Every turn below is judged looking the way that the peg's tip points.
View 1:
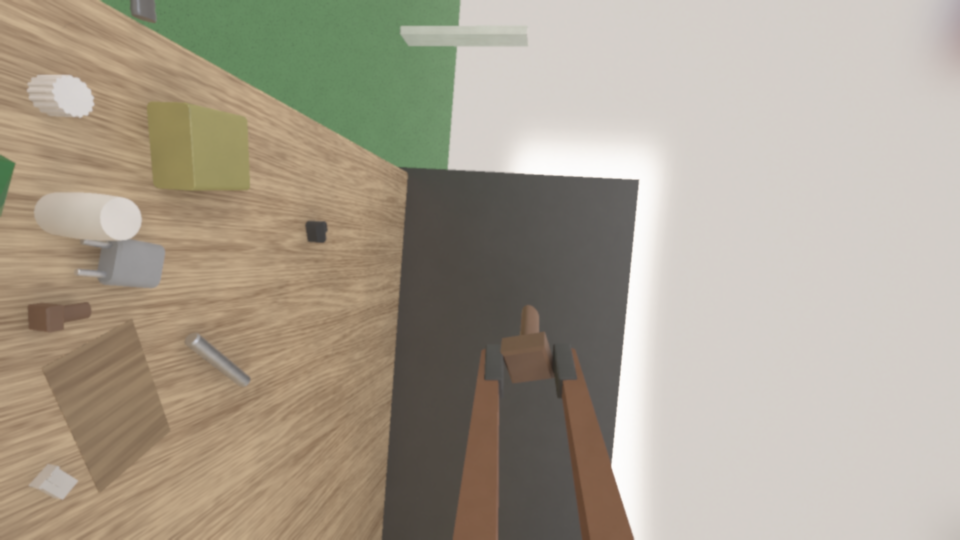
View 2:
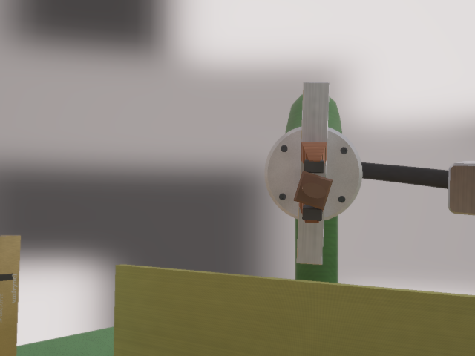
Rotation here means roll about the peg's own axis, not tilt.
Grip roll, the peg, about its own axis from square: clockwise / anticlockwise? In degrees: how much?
anticlockwise, 15 degrees
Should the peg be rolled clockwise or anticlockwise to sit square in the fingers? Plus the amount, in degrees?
clockwise, 15 degrees
